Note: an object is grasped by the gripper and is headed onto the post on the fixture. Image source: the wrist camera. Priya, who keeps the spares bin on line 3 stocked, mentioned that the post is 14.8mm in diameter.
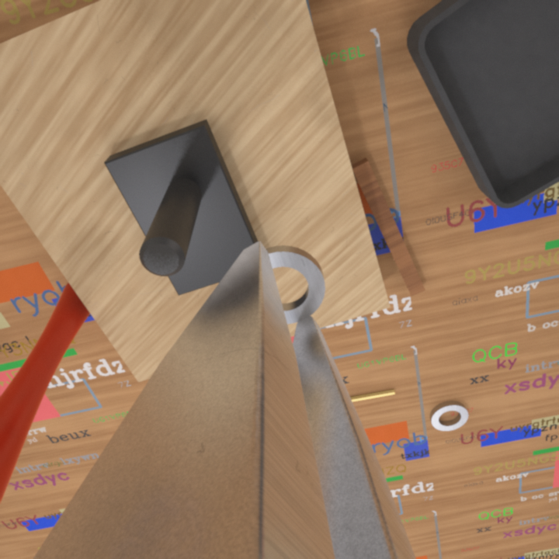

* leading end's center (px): [283, 282]
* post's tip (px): [161, 259]
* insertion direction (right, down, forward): [-0.04, -0.53, 0.85]
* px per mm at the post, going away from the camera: 2.7
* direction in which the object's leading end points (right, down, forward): [0.02, -0.49, 0.87]
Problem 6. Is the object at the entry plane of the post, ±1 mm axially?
no
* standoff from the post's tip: 11 mm
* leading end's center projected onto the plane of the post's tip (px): [281, 263]
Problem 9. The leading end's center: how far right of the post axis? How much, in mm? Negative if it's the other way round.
39
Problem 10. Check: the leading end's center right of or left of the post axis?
right
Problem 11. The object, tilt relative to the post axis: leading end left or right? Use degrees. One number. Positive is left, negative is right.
-4
